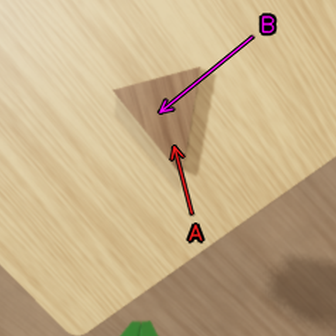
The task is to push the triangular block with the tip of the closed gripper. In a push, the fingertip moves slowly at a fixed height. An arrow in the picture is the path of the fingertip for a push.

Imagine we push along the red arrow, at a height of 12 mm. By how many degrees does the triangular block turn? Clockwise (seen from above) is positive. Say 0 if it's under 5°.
0

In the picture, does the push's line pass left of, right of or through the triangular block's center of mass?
Through it

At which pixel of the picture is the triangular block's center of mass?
(165, 111)

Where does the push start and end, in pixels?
From (191, 213) to (174, 146)
